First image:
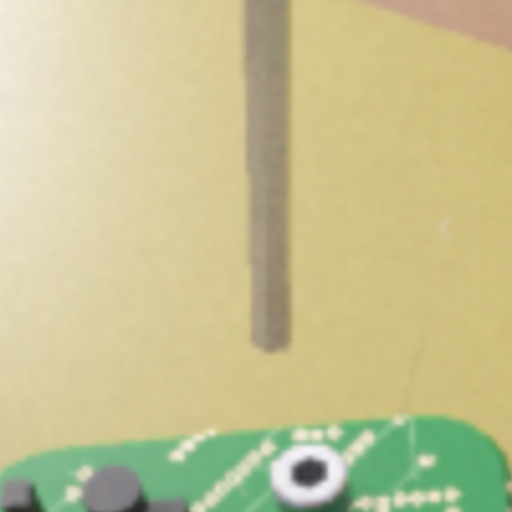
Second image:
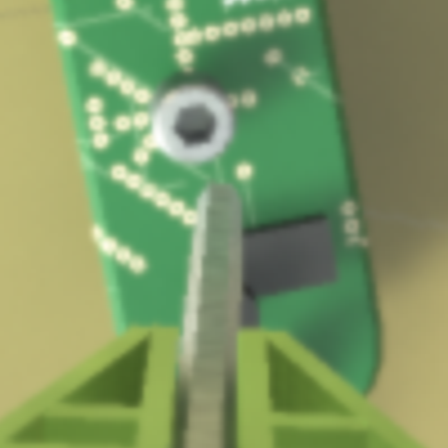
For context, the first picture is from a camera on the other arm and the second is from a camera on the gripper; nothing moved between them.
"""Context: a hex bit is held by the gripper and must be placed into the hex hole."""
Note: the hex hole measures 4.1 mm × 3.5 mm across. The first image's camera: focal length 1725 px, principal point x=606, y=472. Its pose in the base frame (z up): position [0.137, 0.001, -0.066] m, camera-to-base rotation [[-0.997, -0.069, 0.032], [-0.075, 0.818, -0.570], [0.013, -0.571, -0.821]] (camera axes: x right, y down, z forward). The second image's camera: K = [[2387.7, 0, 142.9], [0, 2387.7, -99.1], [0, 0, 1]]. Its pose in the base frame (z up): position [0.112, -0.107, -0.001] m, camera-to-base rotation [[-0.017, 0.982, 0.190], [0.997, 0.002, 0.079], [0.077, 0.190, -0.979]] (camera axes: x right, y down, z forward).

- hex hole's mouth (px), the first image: x=308, y=472
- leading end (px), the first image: x=272, y=341
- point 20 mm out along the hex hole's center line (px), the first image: x=277, y=333
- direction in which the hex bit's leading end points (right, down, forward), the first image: [-0.13, 0.66, 0.74]
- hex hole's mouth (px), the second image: x=195, y=125
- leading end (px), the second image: x=220, y=201
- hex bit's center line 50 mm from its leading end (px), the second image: x=208, y=381
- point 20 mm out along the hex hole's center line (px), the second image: x=220, y=198
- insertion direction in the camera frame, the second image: [-0.08, -0.19, 0.98]
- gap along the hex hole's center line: 19.0 mm
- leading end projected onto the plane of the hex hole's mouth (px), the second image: x=195, y=131
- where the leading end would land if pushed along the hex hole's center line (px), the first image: x=302, y=472

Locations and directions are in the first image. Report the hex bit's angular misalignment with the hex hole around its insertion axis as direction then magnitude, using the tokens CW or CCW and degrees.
CW 12

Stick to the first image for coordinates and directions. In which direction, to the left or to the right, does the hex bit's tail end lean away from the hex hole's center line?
right

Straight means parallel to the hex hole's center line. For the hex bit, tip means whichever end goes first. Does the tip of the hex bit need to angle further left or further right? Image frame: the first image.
Further right

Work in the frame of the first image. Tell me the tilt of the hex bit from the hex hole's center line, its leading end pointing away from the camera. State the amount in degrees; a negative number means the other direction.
-4
